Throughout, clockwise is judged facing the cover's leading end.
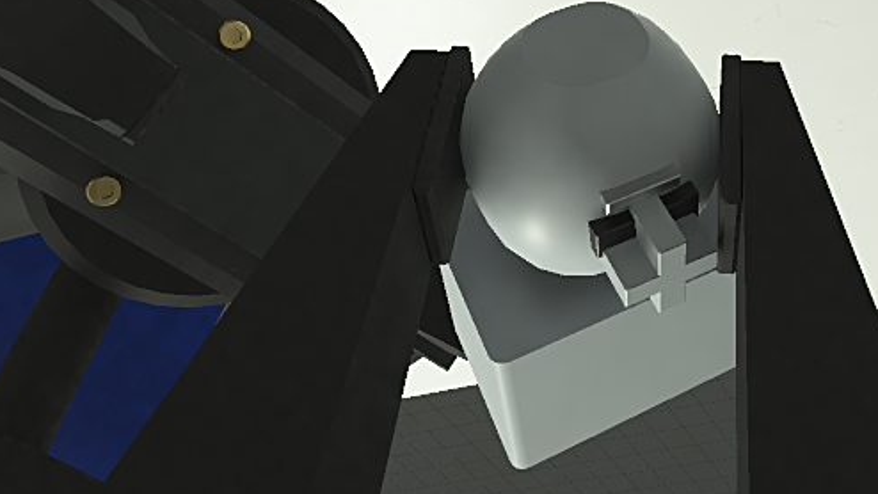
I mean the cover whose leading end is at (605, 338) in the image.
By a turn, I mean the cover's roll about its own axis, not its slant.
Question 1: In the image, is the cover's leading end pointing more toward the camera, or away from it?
away

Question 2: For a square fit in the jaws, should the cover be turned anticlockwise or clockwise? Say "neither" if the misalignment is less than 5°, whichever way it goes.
anticlockwise

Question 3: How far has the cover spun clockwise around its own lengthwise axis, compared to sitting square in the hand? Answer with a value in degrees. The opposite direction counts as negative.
30
